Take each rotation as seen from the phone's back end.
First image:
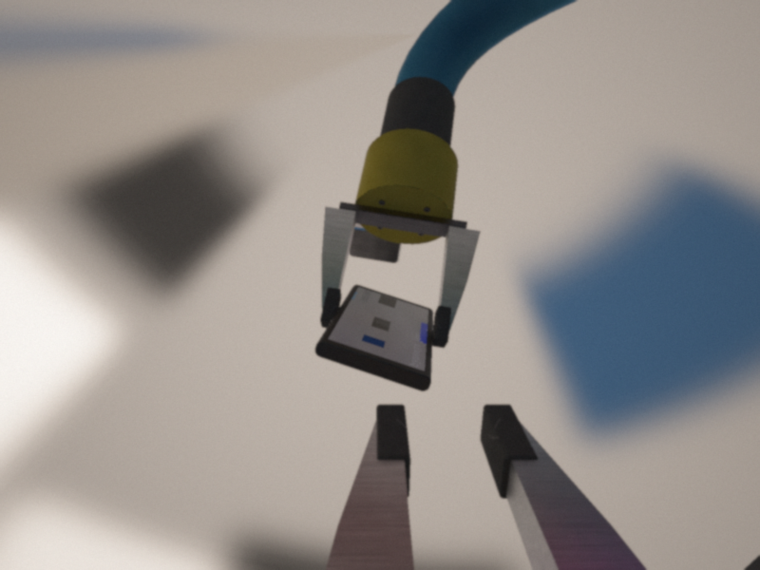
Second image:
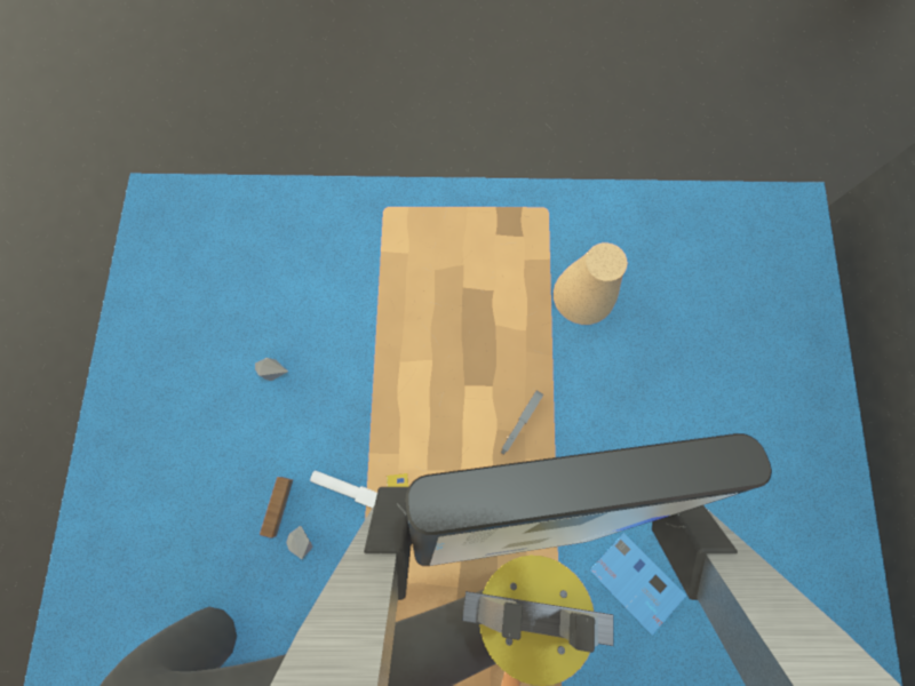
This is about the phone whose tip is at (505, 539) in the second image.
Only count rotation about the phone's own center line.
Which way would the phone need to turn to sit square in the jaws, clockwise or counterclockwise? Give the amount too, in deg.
clockwise, 8°
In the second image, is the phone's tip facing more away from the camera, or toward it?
away
